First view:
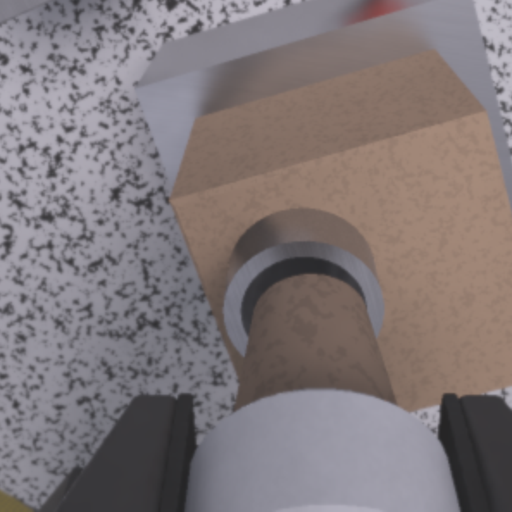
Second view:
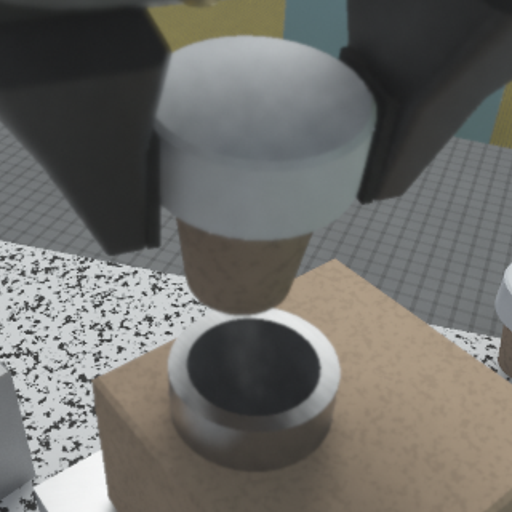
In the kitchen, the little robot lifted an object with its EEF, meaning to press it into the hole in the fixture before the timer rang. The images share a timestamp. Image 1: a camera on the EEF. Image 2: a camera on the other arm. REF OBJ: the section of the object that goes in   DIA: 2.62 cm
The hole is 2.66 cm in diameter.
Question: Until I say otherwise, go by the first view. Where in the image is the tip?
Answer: (310, 318)

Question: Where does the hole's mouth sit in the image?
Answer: (303, 312)

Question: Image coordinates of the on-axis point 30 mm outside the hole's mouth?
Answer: (312, 448)

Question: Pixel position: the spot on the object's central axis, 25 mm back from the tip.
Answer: (318, 466)

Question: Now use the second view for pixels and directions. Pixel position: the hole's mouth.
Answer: (253, 363)

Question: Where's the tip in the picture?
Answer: (238, 275)

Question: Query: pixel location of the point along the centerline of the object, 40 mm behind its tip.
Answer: (258, 98)

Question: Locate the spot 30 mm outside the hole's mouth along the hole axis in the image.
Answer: (262, 241)

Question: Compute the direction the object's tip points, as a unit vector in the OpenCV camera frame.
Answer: [-0.05, 0.69, 0.72]

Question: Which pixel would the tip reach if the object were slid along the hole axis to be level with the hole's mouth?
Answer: (236, 327)

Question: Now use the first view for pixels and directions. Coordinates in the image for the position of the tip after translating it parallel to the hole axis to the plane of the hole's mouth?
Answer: (306, 267)

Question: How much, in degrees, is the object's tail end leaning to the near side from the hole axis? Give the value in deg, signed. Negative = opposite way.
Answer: -8

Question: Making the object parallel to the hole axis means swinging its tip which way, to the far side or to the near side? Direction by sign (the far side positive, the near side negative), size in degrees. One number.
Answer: +8

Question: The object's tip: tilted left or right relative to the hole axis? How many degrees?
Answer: Right, 1°

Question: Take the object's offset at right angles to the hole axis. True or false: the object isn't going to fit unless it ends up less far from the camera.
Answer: False

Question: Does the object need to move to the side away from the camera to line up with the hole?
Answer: Yes

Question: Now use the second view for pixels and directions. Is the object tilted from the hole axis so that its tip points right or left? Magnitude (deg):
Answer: Left, 3°
